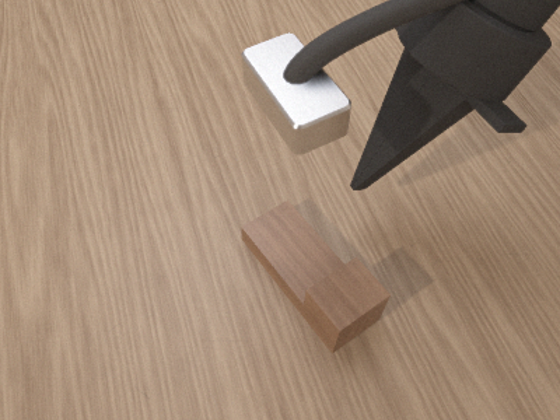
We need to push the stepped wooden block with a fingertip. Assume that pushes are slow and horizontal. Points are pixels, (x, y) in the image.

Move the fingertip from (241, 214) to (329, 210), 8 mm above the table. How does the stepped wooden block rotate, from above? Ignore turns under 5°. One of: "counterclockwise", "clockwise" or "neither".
clockwise
